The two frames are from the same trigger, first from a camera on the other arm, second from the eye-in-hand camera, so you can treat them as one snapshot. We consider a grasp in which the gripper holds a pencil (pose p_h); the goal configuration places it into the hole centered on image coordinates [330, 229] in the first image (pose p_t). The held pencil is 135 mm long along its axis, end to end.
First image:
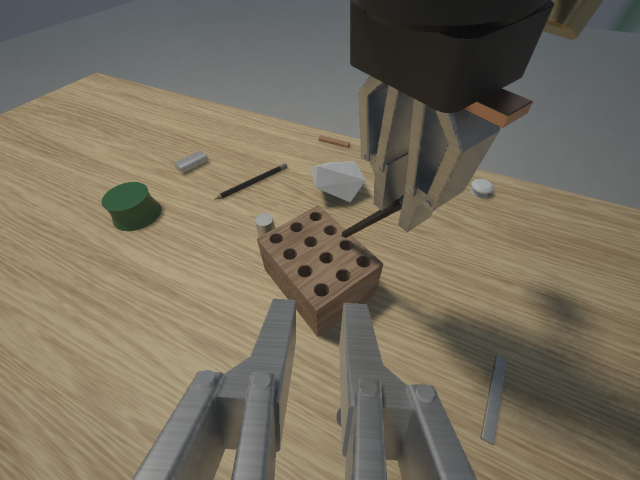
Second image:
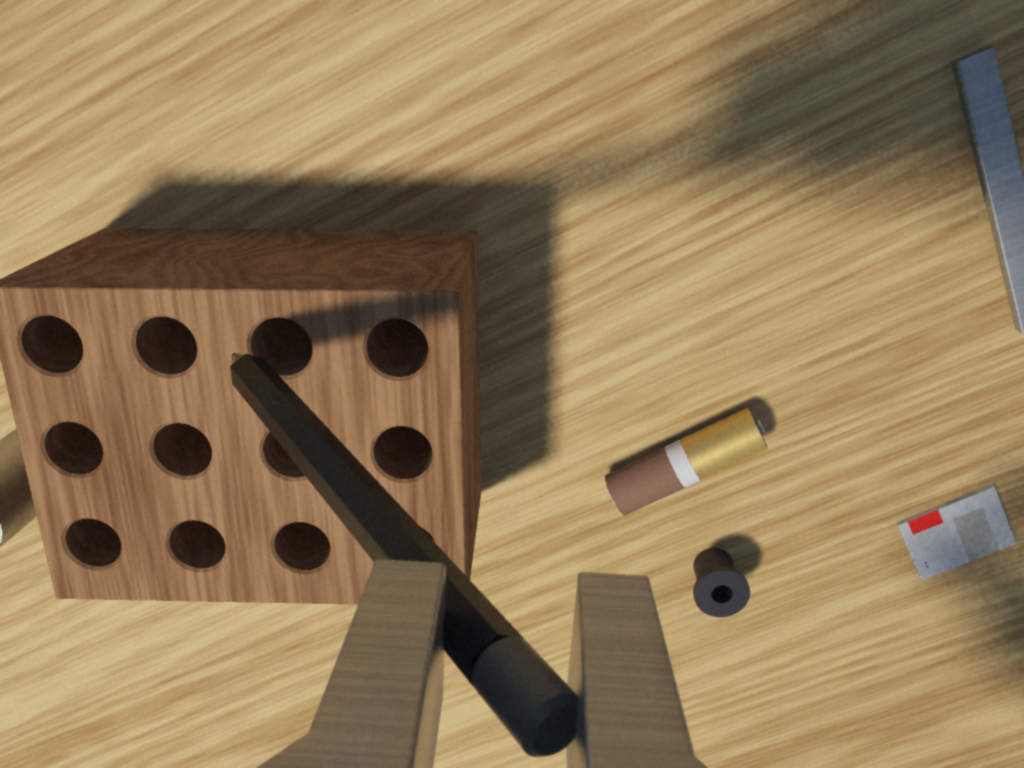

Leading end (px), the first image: [341, 236]
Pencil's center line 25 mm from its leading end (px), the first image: [350, 231]
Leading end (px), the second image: [233, 354]
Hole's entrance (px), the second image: [165, 346]
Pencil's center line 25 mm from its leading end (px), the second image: [266, 392]
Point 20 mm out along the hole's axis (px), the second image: [129, 378]
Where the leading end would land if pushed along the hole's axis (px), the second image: [241, 346]
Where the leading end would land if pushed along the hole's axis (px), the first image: [341, 239]
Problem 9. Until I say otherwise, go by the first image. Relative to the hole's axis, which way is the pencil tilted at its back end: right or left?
Right
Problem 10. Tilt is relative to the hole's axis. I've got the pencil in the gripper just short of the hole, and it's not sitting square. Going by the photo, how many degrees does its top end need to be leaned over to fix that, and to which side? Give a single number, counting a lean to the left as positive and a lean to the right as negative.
20°
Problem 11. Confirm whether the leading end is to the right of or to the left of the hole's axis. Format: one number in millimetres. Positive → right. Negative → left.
12.2
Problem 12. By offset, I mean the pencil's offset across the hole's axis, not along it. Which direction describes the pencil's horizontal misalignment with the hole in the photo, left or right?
Right
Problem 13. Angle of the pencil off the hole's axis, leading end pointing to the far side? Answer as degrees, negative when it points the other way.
27
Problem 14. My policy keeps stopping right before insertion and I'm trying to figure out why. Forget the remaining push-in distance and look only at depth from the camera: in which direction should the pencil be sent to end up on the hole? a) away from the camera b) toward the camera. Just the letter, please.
a
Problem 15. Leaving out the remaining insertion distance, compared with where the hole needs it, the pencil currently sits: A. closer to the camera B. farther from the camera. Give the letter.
A
